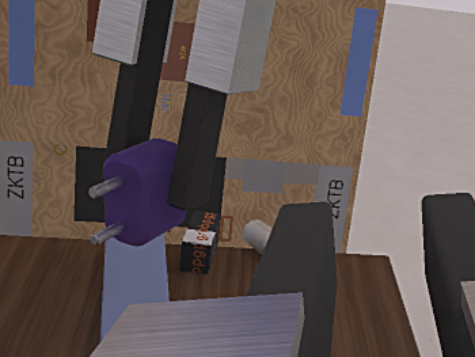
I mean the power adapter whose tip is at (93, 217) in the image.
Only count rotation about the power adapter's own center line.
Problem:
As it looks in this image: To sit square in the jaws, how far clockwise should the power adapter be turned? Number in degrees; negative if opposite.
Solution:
4.6
